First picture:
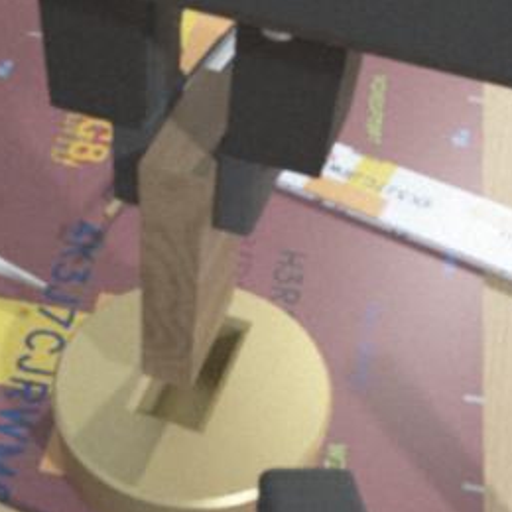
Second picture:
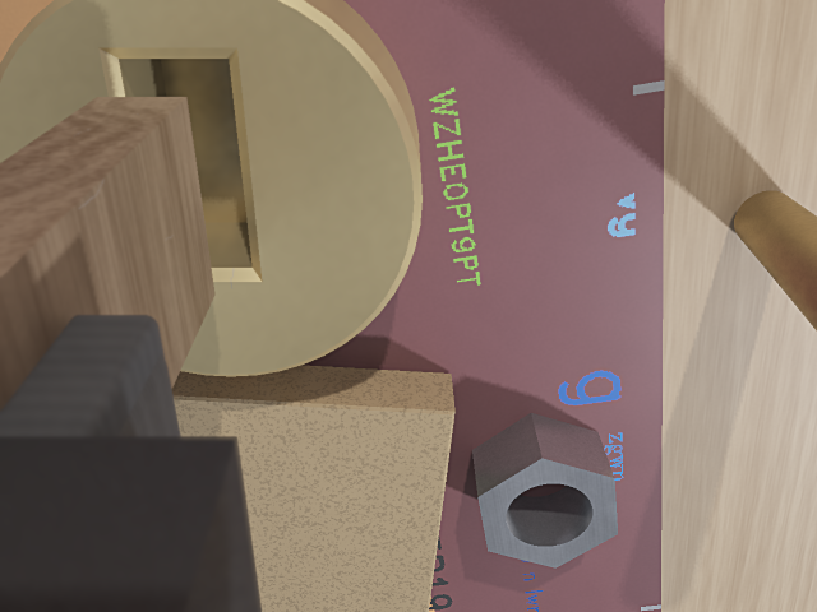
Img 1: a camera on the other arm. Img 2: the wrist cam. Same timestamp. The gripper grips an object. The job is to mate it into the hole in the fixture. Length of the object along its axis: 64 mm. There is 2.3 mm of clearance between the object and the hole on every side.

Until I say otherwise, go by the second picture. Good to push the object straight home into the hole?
Yes. It's lined up and straight, so guide it straight in.
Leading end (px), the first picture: (188, 336)
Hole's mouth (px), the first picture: (191, 364)
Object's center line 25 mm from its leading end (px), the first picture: (193, 266)
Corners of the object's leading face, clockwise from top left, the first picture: (187, 285), (233, 299), (190, 390), (141, 374)
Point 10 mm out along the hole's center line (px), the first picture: (193, 340)
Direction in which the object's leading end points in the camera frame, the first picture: [-0.03, 0.53, 0.85]
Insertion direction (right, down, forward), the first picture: [-0.03, 0.53, 0.85]
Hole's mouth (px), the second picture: (187, 174)
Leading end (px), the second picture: (160, 202)
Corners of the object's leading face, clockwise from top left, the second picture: (97, 96), (187, 96), (215, 294), (137, 294)
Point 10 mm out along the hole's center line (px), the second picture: (171, 195)
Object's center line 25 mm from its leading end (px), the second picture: (104, 275)
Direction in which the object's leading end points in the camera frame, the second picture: [0.00, -0.49, 0.87]
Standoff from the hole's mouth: 0.0117 m
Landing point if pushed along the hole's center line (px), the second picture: (180, 176)
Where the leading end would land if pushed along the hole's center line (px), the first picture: (186, 364)

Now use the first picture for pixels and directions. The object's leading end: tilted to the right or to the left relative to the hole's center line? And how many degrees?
0°

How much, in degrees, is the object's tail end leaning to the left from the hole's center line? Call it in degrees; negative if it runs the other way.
0

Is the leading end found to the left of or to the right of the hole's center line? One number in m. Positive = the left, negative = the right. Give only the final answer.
+0.0013
